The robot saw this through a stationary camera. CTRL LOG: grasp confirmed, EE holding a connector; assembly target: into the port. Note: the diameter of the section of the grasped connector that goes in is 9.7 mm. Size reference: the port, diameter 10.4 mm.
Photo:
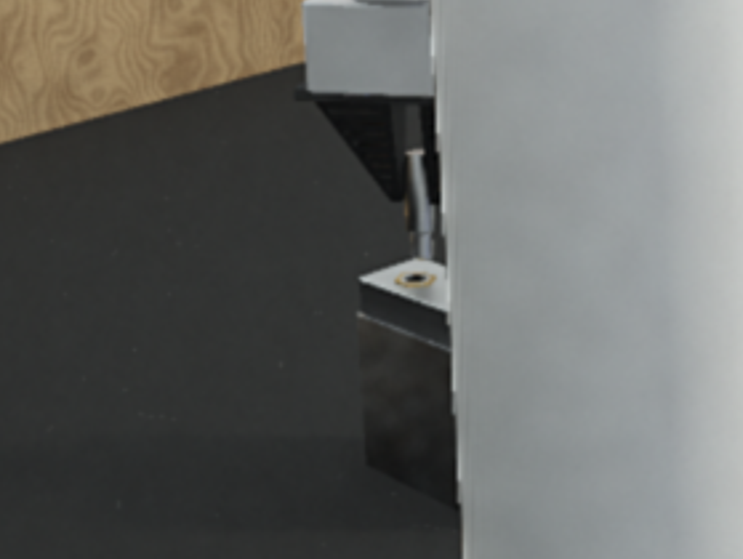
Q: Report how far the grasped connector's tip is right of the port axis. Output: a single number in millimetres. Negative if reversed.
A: 3.7

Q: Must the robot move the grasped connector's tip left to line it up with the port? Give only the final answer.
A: yes

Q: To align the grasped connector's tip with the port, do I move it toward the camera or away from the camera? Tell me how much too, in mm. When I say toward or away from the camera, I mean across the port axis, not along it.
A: Hard to tell from this view: probably between 12.0 mm toward and 3.0 mm away. A closer look or another angle would help.

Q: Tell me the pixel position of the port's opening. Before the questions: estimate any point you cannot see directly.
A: (415, 278)

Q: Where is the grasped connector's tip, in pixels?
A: (422, 258)

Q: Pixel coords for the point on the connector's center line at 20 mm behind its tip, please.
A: (419, 216)

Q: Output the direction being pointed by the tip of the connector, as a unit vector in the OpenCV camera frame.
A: [0.06, 0.95, 0.31]

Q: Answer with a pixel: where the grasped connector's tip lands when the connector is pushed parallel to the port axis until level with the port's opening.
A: (423, 270)

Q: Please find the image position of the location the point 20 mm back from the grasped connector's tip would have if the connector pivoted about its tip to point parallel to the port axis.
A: (420, 217)
